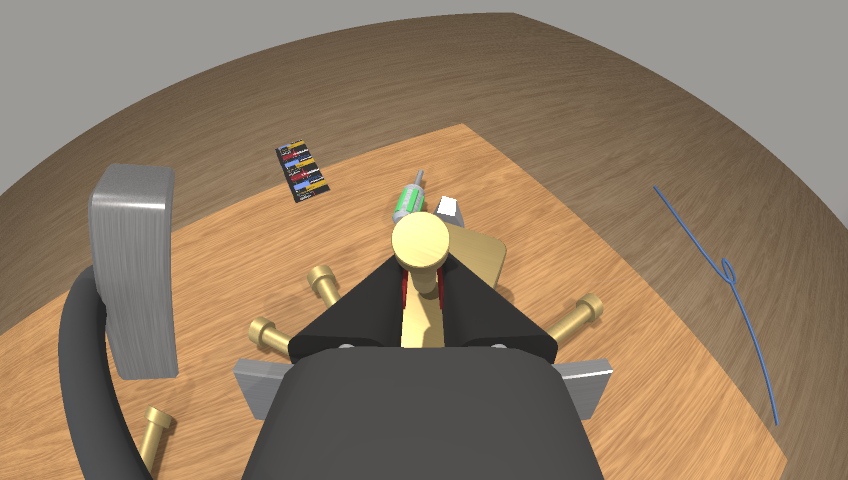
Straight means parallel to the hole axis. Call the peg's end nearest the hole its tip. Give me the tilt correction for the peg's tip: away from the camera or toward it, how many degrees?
Toward the camera, 23°
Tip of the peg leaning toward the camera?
No
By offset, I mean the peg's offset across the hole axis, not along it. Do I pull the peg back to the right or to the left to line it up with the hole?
right
